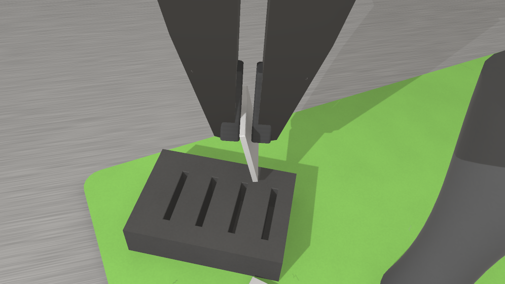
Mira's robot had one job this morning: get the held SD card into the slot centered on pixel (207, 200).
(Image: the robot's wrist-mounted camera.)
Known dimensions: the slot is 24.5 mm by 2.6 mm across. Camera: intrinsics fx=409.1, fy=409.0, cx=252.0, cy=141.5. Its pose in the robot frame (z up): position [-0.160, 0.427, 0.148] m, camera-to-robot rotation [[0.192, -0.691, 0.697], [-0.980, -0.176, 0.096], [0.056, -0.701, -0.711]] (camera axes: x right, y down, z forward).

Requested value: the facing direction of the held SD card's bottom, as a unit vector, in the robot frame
[0.19, -0.17, -0.97]

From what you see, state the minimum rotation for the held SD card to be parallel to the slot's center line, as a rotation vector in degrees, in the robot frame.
[10, 11, 0]

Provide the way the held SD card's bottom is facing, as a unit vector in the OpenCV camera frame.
[0.15, 0.58, 0.80]

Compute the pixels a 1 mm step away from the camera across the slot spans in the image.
2.0

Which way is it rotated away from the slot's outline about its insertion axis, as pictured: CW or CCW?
CCW

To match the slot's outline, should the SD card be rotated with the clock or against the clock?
with

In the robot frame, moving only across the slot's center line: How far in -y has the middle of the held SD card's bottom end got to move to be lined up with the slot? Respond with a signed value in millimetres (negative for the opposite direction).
-15.2

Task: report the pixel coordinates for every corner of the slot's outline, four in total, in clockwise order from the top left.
(212, 176), (218, 177), (201, 226), (195, 225)

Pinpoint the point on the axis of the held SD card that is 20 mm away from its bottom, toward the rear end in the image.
(248, 129)

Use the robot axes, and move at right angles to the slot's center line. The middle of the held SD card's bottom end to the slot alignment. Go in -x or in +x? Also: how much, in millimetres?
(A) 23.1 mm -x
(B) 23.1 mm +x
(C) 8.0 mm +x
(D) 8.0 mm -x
A

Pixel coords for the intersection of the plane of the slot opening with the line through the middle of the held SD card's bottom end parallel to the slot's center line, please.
(255, 165)

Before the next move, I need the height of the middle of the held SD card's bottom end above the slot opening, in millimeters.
4.7

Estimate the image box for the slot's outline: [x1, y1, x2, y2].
[195, 176, 218, 226]

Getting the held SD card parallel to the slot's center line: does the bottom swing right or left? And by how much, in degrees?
12° left

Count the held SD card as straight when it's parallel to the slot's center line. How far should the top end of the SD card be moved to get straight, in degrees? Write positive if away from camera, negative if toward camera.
+9°

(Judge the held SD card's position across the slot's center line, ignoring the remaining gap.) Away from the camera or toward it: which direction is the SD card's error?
Away from the camera.

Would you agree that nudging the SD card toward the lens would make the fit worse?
No
